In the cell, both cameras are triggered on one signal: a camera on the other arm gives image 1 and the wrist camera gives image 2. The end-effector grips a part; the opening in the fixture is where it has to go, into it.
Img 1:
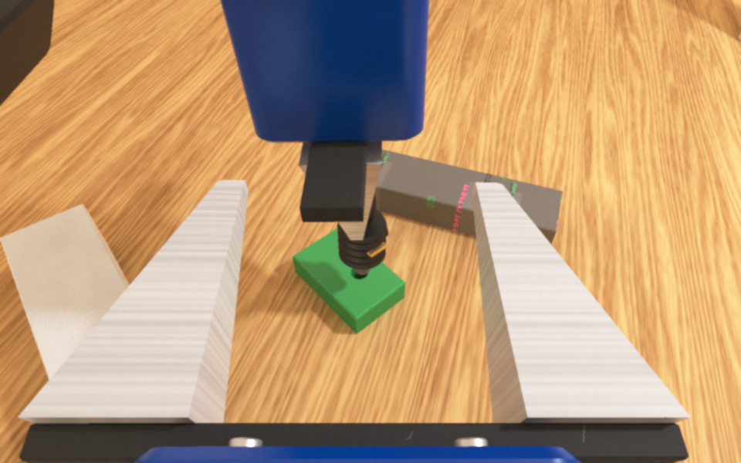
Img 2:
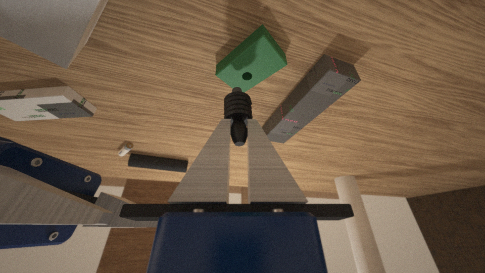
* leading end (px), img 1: (362, 268)
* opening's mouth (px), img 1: (359, 272)
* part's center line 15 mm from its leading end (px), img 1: (362, 245)
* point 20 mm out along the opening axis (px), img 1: (358, 245)
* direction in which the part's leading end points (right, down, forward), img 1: [-0.01, 0.71, 0.71]
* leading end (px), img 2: (236, 90)
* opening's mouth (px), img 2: (247, 76)
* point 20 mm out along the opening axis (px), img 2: (247, 94)
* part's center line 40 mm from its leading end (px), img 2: (239, 133)
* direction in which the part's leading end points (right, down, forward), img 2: [-0.05, -0.87, 0.49]
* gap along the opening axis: 14.0 mm
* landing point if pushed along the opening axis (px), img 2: (237, 78)
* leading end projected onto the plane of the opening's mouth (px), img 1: (362, 286)
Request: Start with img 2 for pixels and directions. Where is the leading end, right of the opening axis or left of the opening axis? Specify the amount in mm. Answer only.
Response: left, 8.5 mm
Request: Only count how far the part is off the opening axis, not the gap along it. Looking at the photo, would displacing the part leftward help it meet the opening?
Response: No
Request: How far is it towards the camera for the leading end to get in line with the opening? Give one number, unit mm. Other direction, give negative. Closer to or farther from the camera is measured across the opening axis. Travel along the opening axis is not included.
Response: 1.8
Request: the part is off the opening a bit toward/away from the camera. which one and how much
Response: away, 1.8 mm
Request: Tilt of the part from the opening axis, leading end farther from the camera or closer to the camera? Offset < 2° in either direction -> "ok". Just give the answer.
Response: ok
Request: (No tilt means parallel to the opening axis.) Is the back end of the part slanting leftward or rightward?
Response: It slants rightward.
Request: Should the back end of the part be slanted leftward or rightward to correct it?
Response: It should be slanted leftward.
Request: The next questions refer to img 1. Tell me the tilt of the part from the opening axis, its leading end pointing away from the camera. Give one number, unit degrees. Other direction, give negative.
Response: -3
